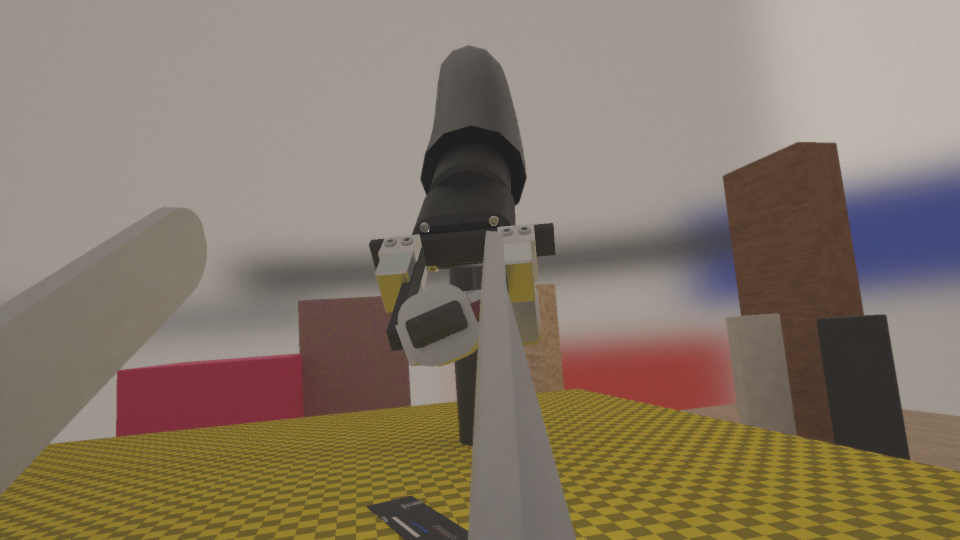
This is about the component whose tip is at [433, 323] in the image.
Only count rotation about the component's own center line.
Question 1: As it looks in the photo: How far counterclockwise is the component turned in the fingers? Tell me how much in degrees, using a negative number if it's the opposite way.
+19
